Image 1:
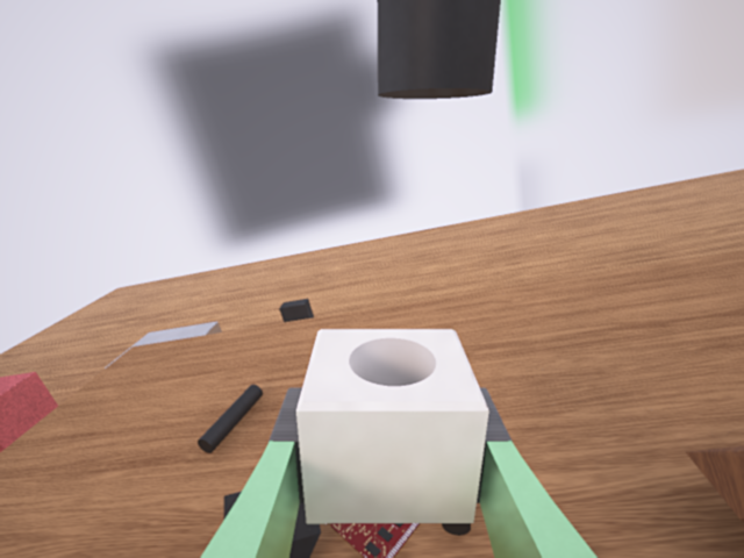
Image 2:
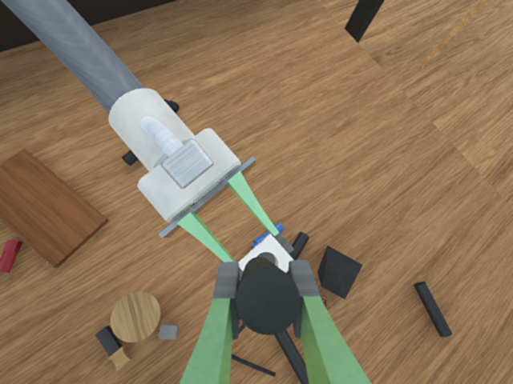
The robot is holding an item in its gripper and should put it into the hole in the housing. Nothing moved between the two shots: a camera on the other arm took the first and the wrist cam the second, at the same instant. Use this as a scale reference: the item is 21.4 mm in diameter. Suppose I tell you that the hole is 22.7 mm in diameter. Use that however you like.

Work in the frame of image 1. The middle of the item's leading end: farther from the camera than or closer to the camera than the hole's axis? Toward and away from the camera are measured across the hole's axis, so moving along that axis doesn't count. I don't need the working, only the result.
closer

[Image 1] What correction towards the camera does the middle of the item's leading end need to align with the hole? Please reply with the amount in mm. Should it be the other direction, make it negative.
-3.8

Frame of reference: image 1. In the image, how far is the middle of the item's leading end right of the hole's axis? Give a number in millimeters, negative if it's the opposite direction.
7.0

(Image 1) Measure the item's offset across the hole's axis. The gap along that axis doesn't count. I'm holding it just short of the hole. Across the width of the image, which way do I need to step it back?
To the left.
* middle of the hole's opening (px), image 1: [392, 359]
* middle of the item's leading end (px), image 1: [433, 94]
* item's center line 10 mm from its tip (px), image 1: [436, 32]
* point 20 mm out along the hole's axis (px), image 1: [393, 288]
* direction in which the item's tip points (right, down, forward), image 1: [0.01, 0.93, 0.37]
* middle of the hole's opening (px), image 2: [266, 264]
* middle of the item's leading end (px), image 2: [259, 272]
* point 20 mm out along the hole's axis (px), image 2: [267, 266]
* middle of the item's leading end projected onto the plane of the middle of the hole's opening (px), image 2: [257, 265]
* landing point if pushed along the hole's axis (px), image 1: [419, 369]
